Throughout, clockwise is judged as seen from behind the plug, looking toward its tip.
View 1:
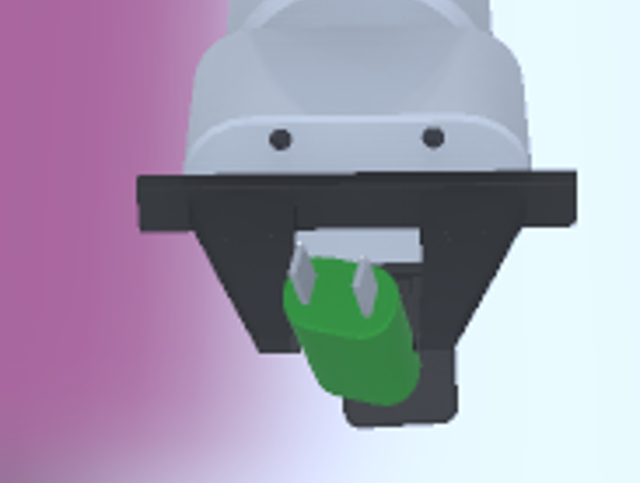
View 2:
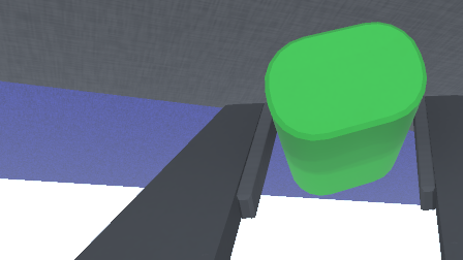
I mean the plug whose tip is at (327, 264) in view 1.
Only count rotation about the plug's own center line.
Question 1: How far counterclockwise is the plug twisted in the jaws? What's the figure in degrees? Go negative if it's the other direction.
+15
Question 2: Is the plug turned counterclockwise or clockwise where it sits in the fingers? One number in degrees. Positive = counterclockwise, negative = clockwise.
+15
